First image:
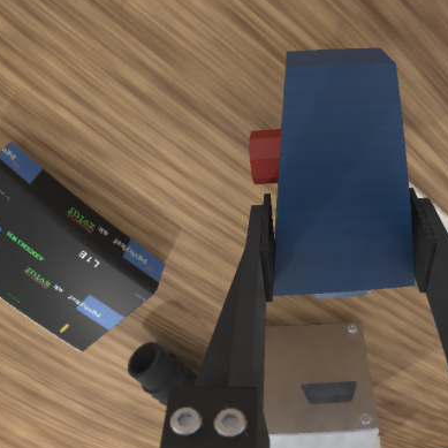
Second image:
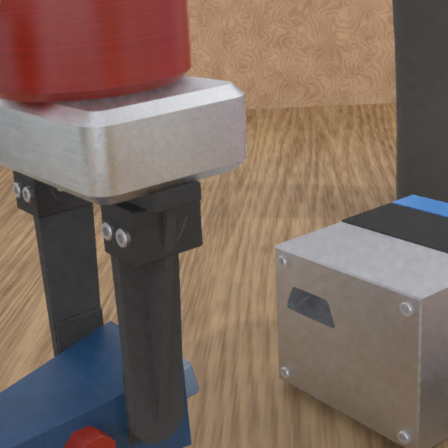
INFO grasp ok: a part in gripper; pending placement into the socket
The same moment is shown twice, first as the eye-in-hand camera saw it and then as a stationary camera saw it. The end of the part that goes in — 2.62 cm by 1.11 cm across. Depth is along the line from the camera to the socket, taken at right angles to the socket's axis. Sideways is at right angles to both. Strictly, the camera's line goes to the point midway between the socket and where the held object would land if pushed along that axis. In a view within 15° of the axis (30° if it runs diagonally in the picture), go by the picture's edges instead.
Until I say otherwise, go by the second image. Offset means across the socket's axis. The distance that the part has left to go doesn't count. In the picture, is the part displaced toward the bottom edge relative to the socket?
Yes
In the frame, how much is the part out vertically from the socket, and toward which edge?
1.6 mm, toward the bottom edge
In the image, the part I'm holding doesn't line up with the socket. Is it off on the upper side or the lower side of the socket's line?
lower
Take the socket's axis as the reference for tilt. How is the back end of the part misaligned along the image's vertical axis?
Tilted down
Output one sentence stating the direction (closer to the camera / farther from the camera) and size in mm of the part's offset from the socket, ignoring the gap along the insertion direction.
The part is 4.3 mm farther from the camera.
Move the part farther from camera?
No
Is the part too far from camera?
Yes
